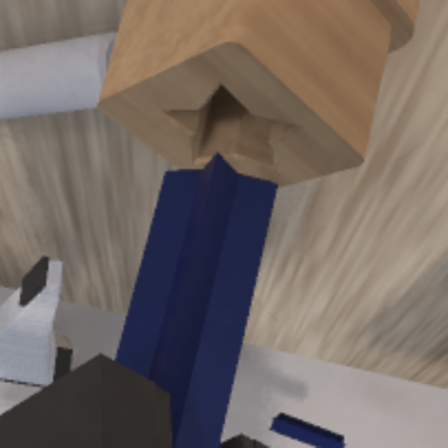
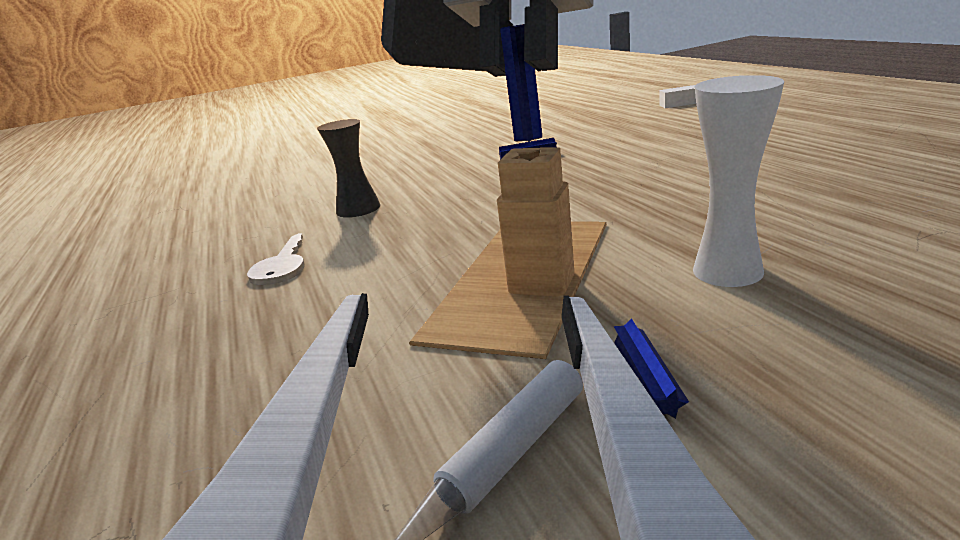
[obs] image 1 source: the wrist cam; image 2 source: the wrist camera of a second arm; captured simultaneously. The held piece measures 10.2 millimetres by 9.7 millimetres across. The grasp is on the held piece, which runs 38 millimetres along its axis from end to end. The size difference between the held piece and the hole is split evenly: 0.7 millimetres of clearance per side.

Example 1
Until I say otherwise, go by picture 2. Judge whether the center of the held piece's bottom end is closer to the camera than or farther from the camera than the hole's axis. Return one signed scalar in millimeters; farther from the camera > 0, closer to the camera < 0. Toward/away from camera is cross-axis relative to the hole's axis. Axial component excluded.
1.0
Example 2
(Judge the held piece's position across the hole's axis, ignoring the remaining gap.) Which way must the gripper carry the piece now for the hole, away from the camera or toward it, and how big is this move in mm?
Toward the camera, 1.0 mm.
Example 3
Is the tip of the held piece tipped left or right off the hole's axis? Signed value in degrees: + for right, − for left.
1
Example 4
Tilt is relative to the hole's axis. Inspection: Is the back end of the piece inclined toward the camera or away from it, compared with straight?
The back end is inclined 4° away from the camera.
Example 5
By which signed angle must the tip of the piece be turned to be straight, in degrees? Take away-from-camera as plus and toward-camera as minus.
+4°
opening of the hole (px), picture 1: [229, 133]
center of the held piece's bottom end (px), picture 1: [223, 184]
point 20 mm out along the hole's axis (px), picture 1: [179, 333]
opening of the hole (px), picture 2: [529, 155]
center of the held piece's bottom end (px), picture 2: [528, 139]
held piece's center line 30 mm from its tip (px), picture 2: [518, 51]
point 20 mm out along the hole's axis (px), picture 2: [523, 99]
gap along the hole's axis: 5.5 mm
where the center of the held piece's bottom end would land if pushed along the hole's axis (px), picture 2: [530, 154]
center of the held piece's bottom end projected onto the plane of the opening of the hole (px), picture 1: [236, 130]
